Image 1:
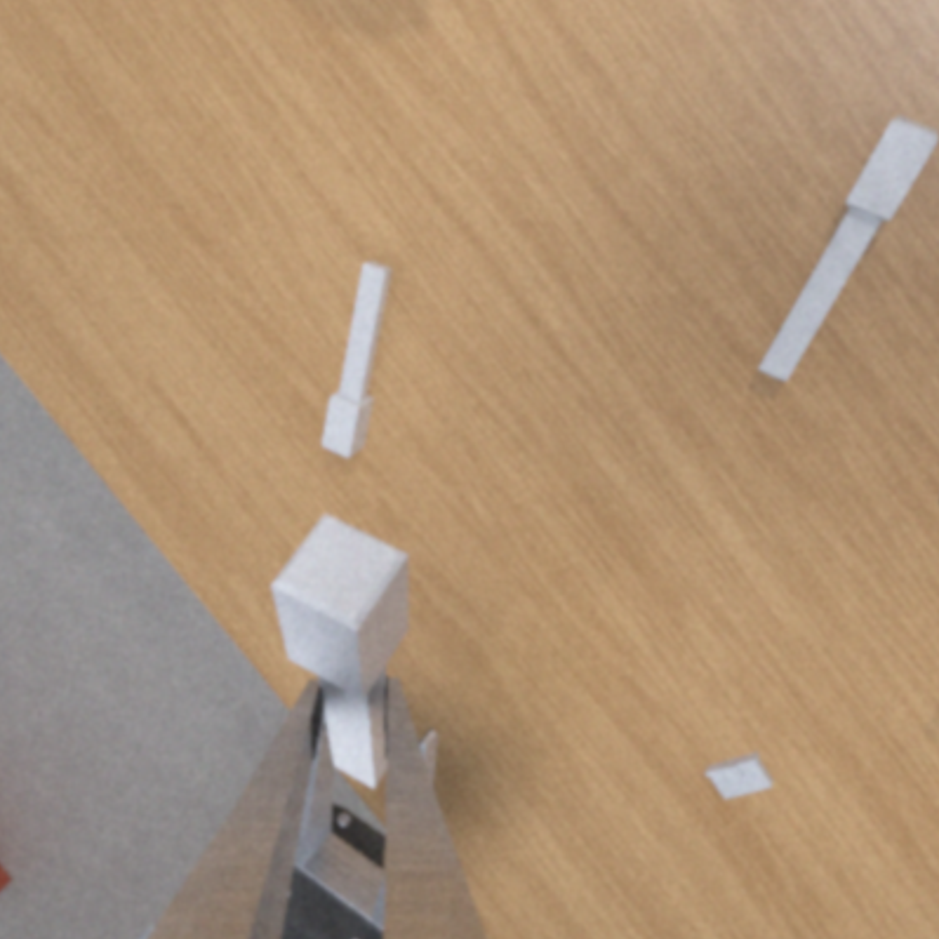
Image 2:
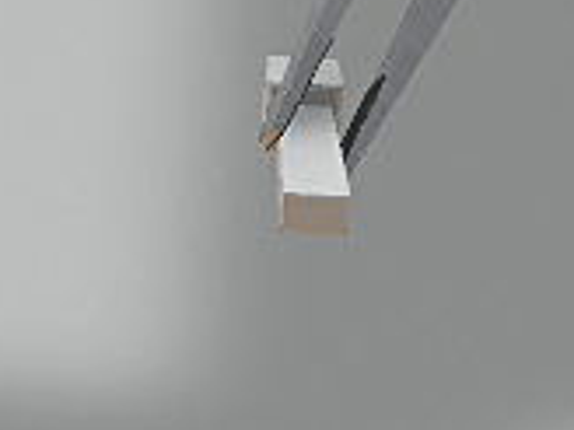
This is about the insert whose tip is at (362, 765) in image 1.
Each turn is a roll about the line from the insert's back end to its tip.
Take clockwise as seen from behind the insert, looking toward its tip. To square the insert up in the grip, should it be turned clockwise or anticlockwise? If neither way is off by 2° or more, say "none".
Anticlockwise
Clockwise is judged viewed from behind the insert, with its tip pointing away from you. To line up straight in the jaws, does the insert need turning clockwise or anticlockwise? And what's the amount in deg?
31° anticlockwise
